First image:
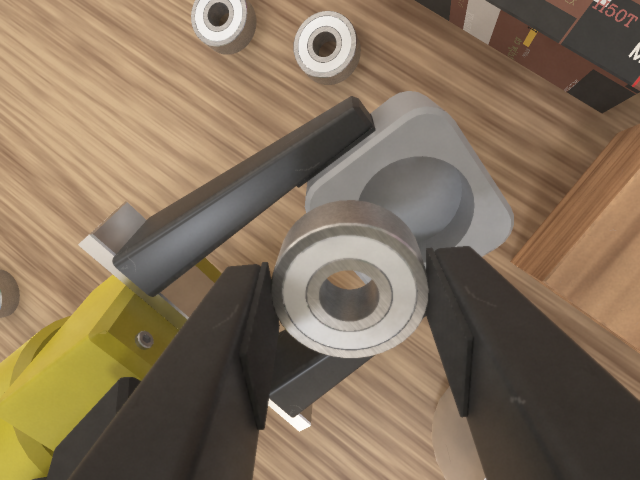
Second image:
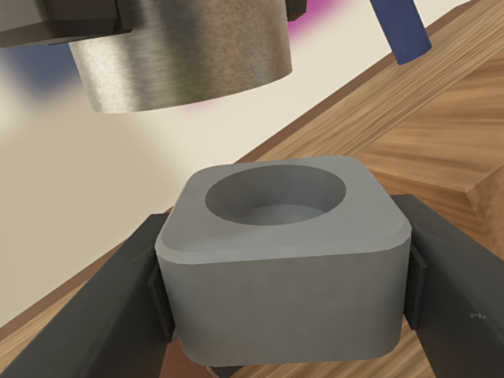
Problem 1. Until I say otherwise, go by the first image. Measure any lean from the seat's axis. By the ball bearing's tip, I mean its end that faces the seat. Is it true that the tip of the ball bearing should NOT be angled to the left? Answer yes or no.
no
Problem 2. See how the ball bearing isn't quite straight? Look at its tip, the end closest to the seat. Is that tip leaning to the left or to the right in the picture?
Right
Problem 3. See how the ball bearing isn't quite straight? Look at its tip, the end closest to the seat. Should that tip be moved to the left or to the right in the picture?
Left
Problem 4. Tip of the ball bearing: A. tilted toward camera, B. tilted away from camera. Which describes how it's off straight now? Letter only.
B
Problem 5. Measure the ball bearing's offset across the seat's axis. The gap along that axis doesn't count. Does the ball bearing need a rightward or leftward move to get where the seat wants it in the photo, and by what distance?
Rightward, 16.4 mm
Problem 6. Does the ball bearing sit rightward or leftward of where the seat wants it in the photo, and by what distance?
Leftward, 16.4 mm
